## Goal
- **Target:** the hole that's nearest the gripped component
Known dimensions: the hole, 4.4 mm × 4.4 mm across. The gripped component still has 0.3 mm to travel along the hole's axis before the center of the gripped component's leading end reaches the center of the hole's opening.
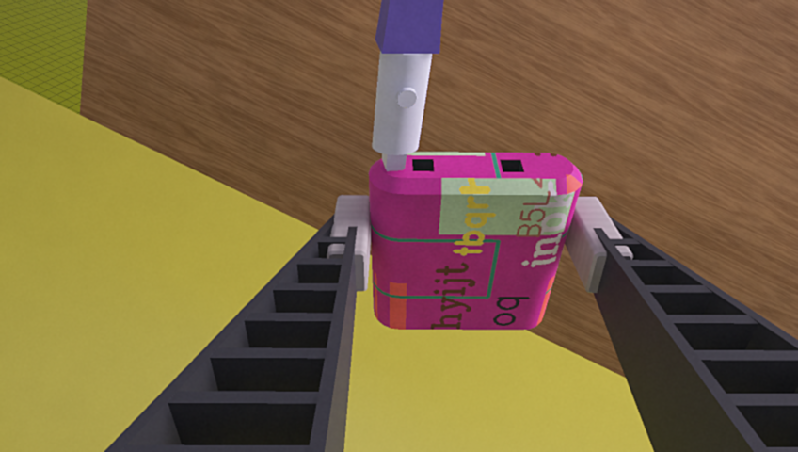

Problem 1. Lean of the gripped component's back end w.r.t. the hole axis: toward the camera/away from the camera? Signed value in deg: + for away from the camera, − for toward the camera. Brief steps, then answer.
If it were straight, the gripped component would be seen about 55° from end-on
It's seen about 55° from end-on
Its back end leans 55 - 55 = 0°
=> 0
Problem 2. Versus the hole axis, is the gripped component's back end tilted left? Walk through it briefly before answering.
Leading end at (392, 166)
30 mm back along its center line: (410, 17)
If it were straight, that would be at (393, 17)
The difference has a component of 17.2 px right
At about 6.05 px/mm, that's 17.2 / 6.05 = 2.8 mm
Its back end leans asin(2.8 / 30) = 5° that way, so its leading end points left
=> No
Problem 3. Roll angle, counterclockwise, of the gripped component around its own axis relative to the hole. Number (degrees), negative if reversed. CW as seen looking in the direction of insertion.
+13
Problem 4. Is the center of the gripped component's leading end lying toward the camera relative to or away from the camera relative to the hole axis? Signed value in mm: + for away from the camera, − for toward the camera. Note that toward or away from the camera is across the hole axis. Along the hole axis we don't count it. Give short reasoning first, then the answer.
Leading end at (392, 166), hole at (423, 165)
Gap along the axis ≈ 0.3 mm
Pushed straight in, it lands at (392, 167)
Its miss has a component of 3.1 px toward the camera
Scale that way ≈ 2.88 px/mm
Offset = 3.1 / 2.88 = 1.1 mm
=> -1.1
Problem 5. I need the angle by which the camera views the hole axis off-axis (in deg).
55
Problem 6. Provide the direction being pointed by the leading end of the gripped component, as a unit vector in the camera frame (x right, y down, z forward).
[-0.10, 0.75, 0.65]
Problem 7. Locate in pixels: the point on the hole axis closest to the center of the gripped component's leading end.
(423, 163)
